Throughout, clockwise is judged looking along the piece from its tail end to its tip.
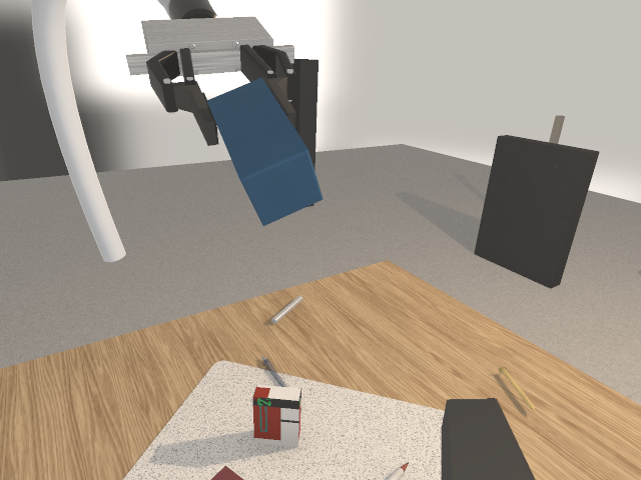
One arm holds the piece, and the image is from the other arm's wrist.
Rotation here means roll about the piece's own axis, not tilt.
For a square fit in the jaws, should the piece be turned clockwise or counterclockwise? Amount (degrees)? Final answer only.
18° counterclockwise
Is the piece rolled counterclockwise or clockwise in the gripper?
clockwise
